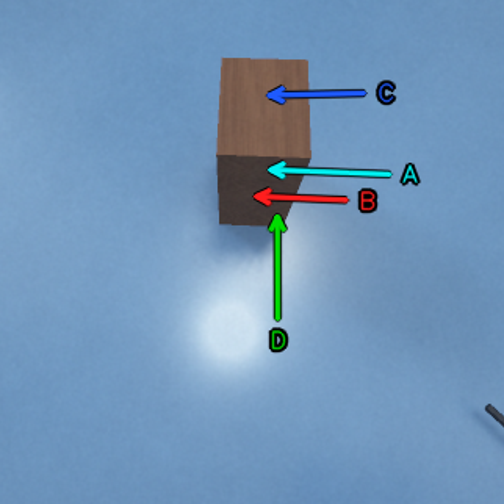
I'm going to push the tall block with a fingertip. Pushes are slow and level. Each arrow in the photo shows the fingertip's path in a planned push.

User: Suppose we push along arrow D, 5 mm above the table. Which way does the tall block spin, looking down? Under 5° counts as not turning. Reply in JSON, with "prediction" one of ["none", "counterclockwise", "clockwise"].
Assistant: {"prediction": "counterclockwise"}
